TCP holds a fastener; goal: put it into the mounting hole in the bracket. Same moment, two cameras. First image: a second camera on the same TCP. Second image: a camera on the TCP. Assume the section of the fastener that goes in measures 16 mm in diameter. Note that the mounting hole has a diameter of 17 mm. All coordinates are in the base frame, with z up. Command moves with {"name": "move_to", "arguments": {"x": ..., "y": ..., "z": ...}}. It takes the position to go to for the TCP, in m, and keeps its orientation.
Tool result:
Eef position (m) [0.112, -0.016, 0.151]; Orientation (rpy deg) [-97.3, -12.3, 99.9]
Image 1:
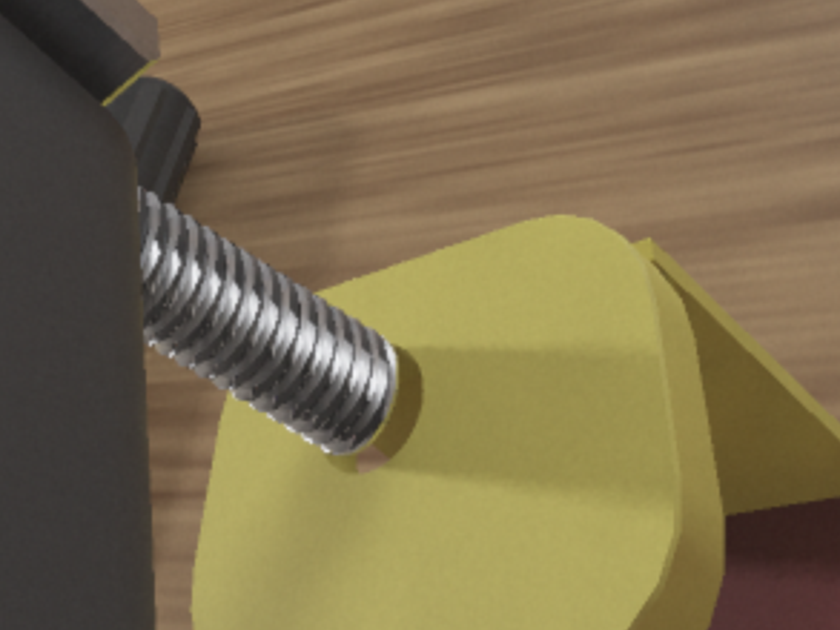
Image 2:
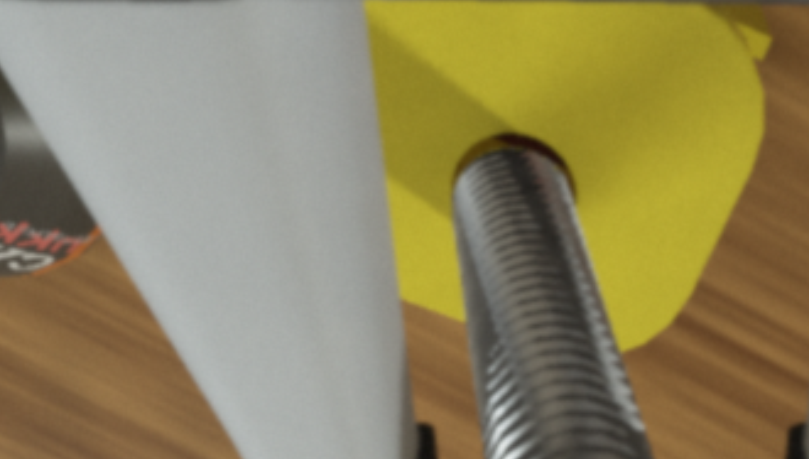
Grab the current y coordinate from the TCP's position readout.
-0.016 m
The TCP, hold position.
{"name": "move_to", "arguments": {"x": 0.112, "y": -0.016, "z": 0.151}}
